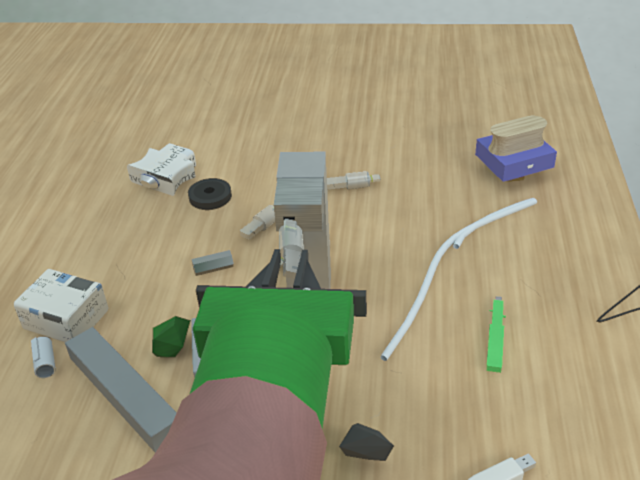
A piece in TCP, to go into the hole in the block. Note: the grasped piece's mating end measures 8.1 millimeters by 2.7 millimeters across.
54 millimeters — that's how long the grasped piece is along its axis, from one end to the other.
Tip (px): [290, 221]
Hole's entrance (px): [289, 218]
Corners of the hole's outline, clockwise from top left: [282, 216], [294, 216], [295, 219], [283, 219]
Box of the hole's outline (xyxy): [282, 216, 295, 219]
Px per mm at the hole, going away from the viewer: 1.1
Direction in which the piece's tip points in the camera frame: [-0.06, -0.67, 0.74]
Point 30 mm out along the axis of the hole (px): [286, 244]
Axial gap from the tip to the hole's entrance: 7.9 mm
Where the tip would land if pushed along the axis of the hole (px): [290, 214]
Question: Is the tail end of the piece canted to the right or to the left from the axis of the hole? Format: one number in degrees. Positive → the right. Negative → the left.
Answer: 6
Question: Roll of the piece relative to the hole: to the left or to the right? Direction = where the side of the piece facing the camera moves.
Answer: Right
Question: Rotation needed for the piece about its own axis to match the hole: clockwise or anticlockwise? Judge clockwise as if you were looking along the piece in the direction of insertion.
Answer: Anticlockwise
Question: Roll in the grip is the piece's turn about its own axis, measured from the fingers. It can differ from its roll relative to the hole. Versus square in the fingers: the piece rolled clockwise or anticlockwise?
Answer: Clockwise
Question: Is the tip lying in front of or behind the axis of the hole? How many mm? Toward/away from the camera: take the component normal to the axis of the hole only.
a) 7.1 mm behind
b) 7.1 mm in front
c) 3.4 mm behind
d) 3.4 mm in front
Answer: d
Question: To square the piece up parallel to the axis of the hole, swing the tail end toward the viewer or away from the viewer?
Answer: Toward
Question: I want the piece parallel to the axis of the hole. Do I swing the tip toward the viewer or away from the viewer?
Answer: Away
